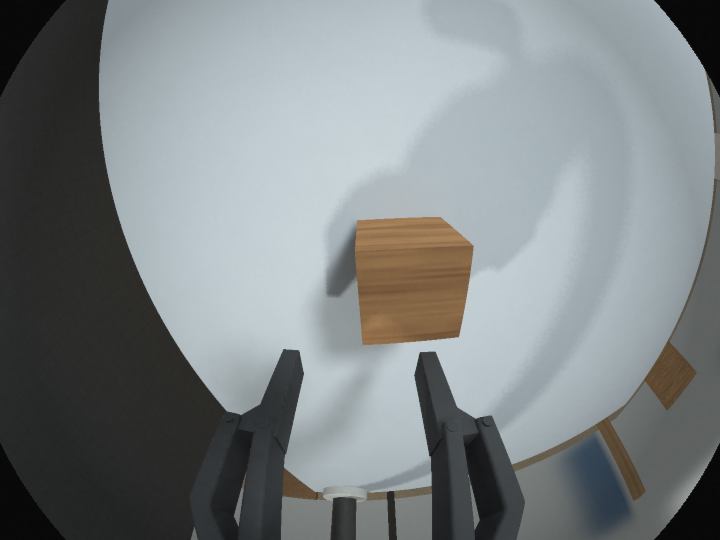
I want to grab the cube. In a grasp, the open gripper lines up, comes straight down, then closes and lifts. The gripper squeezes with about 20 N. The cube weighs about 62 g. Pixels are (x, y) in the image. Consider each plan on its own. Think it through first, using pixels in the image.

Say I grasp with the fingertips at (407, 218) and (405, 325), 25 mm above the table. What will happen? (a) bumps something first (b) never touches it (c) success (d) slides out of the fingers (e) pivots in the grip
Way in: clear.
The fingers overlap it by 22 mm from their tips.
Width at the pads: 46 mm
Once gripped, the pads press on it head-on.
Weight: about 62 g
Center of mass: (406, 275), 1 mm horizontally from the middle of where it's gripped
The pads can hold that.
Answer: c

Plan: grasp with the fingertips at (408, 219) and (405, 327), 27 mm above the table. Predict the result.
Way in: clear.
The fingers overlap it by 20 mm from their tips.
Width at the pads: 46 mm
Once gripped, the pads press on it head-on.
Weight: about 62 g
Center of mass: (406, 275), 1 mm horizontally from the middle of where it's gripped
The pads can hold that.
Answer: It's held firmly, and lifts cleanly.

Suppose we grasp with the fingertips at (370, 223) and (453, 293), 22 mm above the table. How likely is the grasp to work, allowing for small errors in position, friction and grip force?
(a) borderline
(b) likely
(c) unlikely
Way in: a finger hits the cube at (356, 258).
Answer: c

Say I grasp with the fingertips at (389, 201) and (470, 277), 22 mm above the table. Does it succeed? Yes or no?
Way in: clear.
The fingers overlap it by 25 mm from their tips.
They meet a corner or a slope.
That's too steep for friction to hold.
Answer: No

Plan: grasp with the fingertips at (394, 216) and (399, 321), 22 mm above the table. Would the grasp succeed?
Way in: clear.
The fingers overlap it by 25 mm from their tips.
Width at the pads: 47 mm
Once gripped, the pads press on it head-on.
Weight: about 62 g
Center of mass: (406, 275), 4 mm horizontally from the middle of where it's gripped
The pads can hold that.
Answer: Yes

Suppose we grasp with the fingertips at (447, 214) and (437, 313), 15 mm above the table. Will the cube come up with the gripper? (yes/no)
Way in: clear.
The fingers overlap it by 32 mm from their tips.
Width at the pads: 46 mm
Once gripped, the pads press on it head-on.
Weight: about 62 g
Center of mass: (406, 275), 21 mm horizontally from the middle of where it's gripped
The pads can hold that.
Answer: yes
